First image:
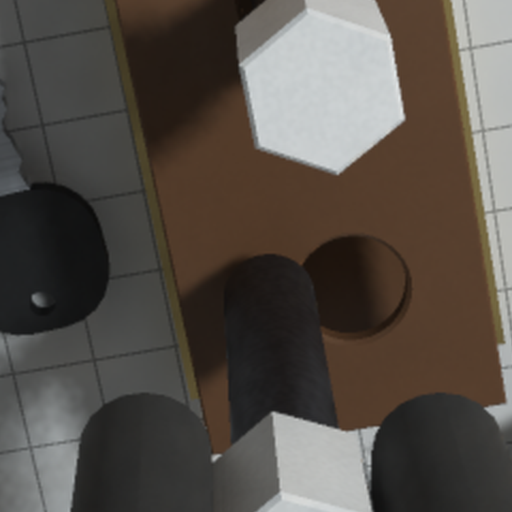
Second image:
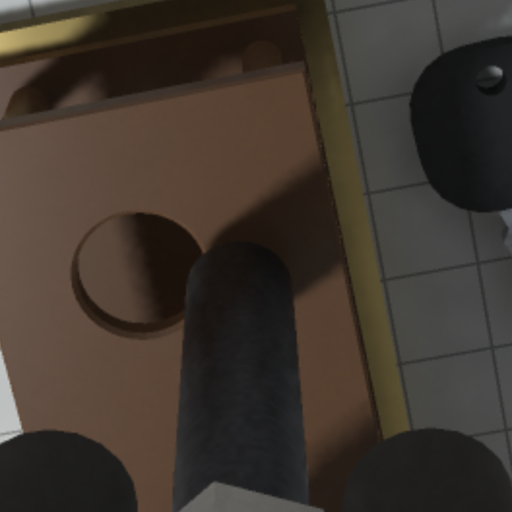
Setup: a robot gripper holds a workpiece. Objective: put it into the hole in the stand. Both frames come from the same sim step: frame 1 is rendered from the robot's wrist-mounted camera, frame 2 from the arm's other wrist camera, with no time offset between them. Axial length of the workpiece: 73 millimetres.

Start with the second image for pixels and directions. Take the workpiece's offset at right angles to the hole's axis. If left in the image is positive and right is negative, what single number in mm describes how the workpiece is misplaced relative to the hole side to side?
-11.3 mm
